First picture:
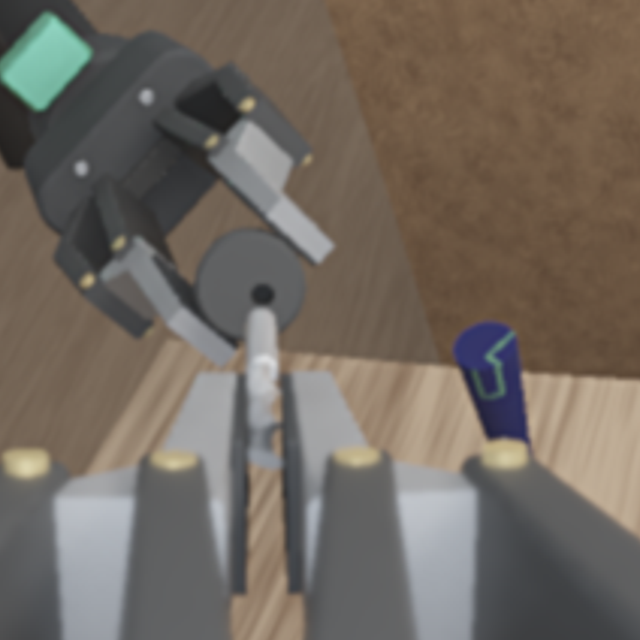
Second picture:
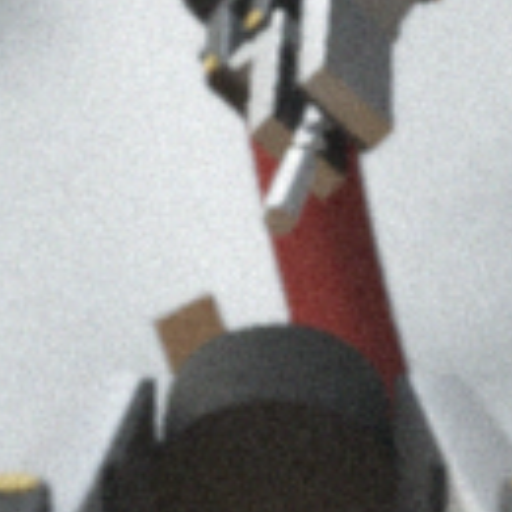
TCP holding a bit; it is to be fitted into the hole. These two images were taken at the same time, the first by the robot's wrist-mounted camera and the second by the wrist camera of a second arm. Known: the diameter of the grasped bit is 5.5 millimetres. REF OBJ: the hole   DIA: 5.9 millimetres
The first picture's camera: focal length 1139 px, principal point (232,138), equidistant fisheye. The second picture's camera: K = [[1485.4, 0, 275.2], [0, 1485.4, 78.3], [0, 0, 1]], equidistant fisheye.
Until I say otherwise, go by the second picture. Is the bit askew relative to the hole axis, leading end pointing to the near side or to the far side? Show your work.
Leading end at (277,220)
50 mm back along its center line: (315,130)
If it were straight, that would be at (283,98)
The difference has a component of 28.4 px to the far side
At about 4.93 px/mm, that's 28.4 / 4.93 = 5.8 mm
Its tail end leans asin(5.8 / 50) = 7° that way, so its leading end points to the near side
Answer: near side

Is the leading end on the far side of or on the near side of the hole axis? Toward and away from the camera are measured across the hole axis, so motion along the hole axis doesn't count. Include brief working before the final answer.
Leading end at (277,220), hole at (271,437)
Gap along the axis ≈ 56.3 mm
Pushed straight in, it lands at (266,428)
Its miss has a component of 7.9 px to the near side
Scale that way ≈ 6.61 px/mm
Offset = 7.9 / 6.61 = 1.2 mm
Answer: near side
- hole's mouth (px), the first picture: (262,294)
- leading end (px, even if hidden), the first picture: (260,321)
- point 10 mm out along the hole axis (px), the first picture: (262,299)
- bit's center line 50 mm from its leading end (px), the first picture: (263,421)
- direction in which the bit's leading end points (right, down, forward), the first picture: [0.02, -0.15, 0.99]
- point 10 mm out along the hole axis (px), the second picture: (273,392)
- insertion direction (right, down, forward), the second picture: [-0.02, 0.37, -0.93]
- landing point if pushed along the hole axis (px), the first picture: (260,289)
